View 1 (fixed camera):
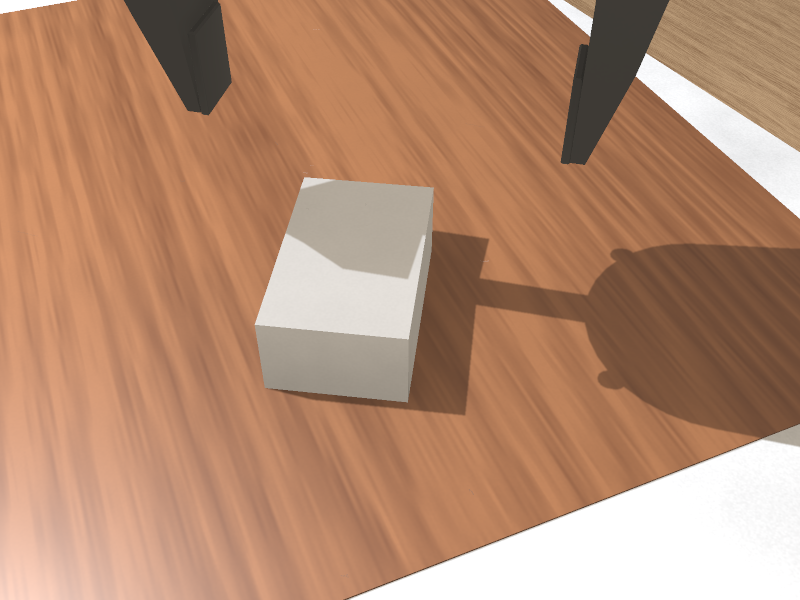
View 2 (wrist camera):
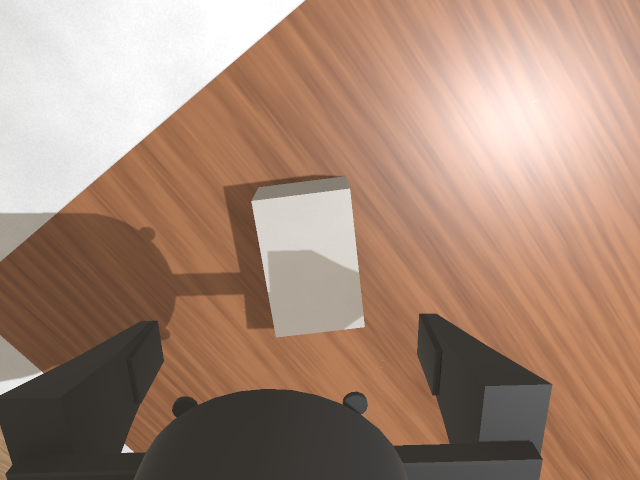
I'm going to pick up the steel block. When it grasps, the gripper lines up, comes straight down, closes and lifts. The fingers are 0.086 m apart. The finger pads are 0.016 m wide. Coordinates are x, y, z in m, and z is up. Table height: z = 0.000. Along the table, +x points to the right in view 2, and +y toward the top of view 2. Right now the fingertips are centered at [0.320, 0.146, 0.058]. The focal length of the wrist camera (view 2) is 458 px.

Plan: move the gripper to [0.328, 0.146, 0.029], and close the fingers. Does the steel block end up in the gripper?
No
